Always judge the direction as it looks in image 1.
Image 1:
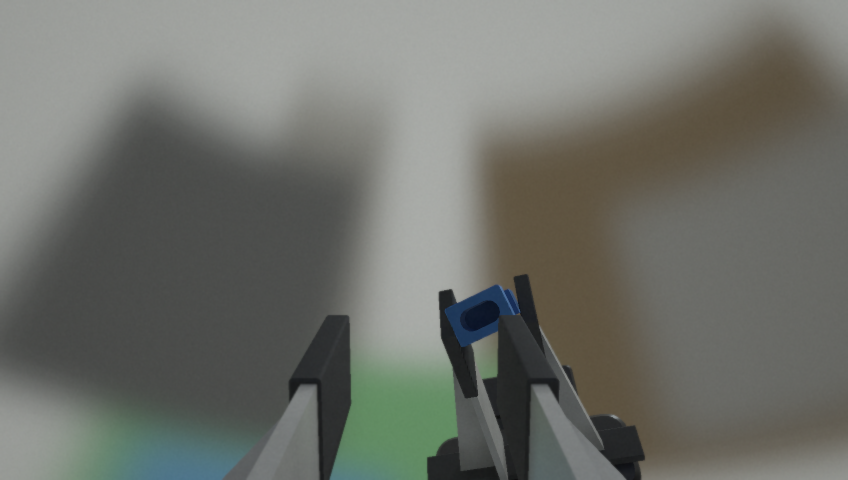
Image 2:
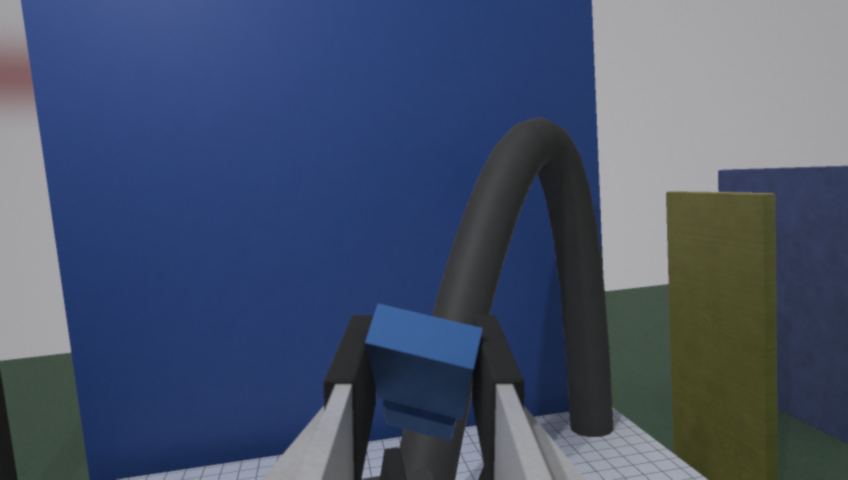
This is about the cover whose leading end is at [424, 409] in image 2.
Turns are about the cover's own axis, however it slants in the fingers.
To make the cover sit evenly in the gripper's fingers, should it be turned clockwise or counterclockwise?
clockwise

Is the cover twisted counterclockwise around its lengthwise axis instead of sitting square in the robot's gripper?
yes

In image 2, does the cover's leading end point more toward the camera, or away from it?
away
